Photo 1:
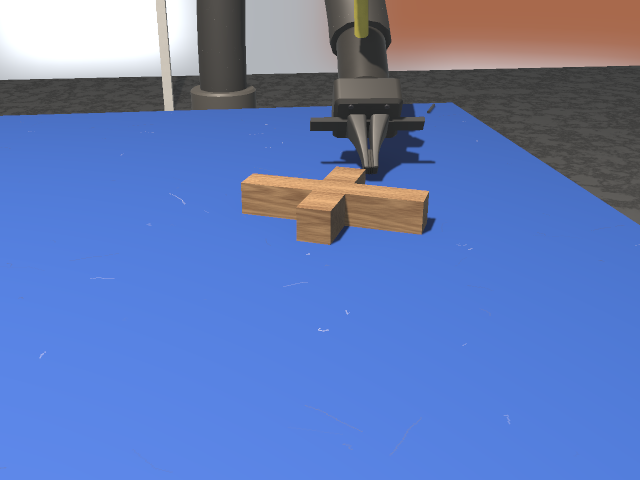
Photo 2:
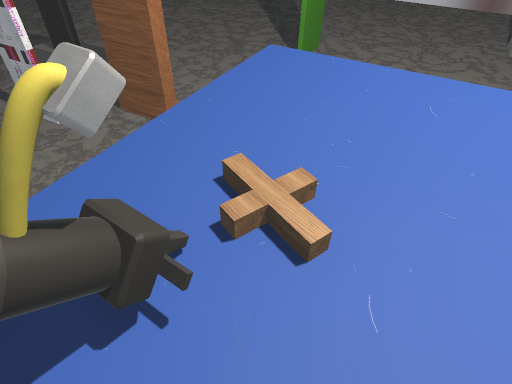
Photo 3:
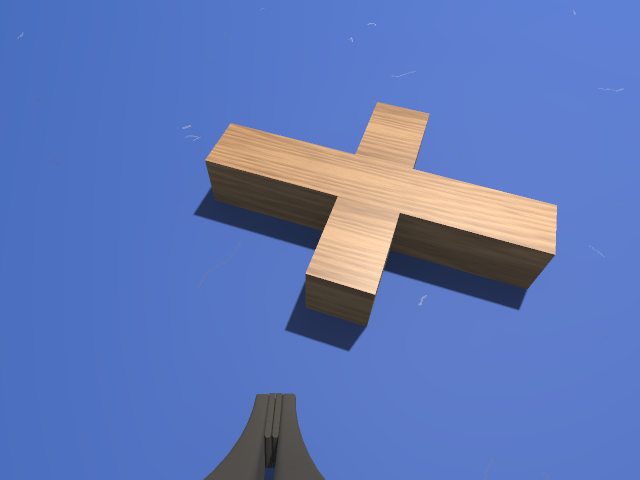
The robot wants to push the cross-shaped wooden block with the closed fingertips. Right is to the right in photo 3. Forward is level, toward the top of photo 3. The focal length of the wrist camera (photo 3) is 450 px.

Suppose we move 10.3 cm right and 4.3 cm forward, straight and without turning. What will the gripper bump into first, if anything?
Nothing

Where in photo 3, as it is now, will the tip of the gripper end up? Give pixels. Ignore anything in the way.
(543, 298)

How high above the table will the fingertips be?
1.2 cm

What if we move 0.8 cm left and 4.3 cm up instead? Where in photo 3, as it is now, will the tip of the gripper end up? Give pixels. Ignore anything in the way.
(236, 359)

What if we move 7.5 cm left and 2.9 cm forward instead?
(78, 325)

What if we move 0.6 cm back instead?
(275, 425)
